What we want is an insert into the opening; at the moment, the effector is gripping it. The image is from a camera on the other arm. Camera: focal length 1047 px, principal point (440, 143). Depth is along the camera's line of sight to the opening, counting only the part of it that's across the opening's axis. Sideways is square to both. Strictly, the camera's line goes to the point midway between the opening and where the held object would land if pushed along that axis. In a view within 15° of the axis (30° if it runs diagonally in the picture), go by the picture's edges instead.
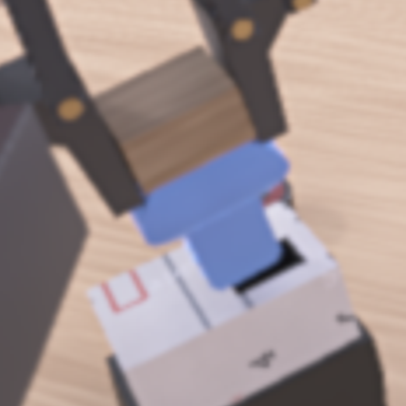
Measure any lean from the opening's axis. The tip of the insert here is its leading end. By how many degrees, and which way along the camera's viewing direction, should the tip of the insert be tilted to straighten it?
8° toward the camera

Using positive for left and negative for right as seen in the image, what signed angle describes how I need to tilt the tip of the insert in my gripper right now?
3°

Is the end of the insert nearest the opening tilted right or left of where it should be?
right

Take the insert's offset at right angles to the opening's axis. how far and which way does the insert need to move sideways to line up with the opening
5 mm right
